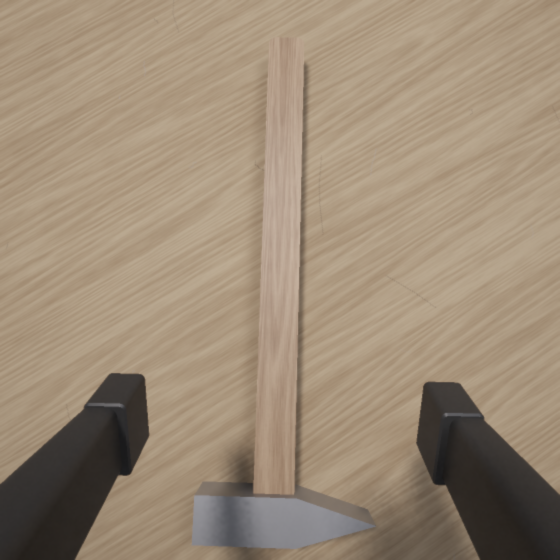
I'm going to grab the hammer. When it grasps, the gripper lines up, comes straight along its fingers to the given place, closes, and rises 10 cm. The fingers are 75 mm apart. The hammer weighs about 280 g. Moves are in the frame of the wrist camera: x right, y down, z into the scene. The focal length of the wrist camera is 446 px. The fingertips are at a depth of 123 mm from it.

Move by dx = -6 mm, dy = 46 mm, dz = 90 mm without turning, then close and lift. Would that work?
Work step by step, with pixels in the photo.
Open fingertips: (191, 449) and (348, 454)
Their height above the table: 14 mm
Way in: clear.
The fingers overlap it by 6 mm from their tips.
Width at the pads: 18 mm
Once gripped, the pads press on it head-on.
Weight: about 280 g
Center of mass: (269, 469)
The pads can hold that.
Answer: Yes

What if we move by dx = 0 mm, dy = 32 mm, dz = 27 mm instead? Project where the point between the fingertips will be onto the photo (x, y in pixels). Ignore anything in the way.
(282, 483)

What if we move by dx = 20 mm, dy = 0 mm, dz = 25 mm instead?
(343, 388)
